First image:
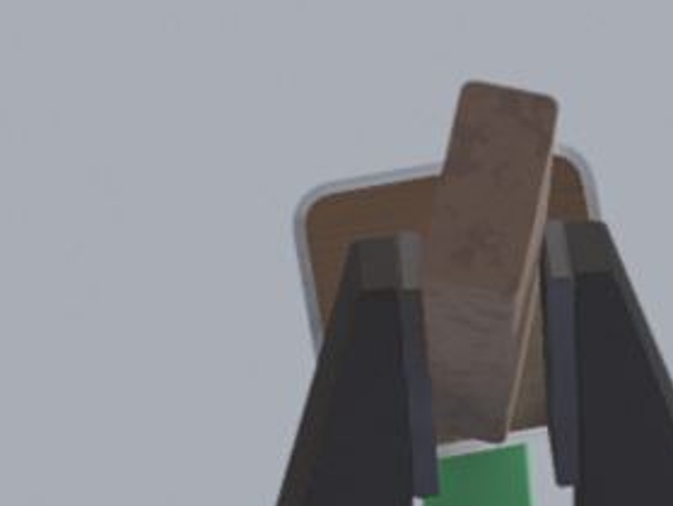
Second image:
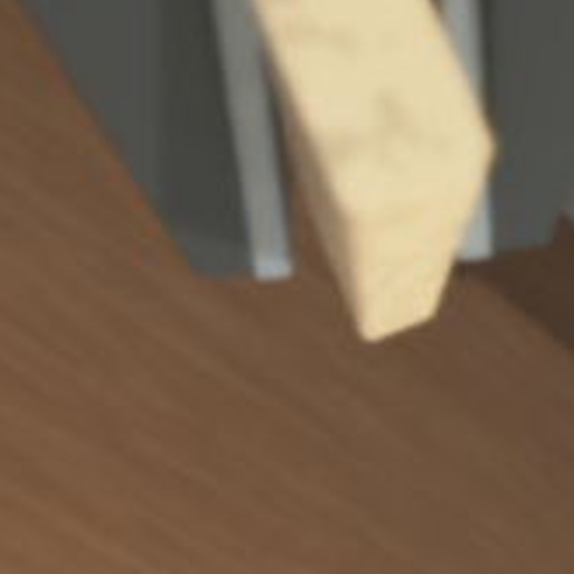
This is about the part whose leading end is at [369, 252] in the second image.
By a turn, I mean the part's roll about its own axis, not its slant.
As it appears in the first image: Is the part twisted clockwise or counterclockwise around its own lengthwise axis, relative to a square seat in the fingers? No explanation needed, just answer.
Clockwise
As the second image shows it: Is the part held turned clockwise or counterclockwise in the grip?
Counterclockwise
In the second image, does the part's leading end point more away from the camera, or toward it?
Away
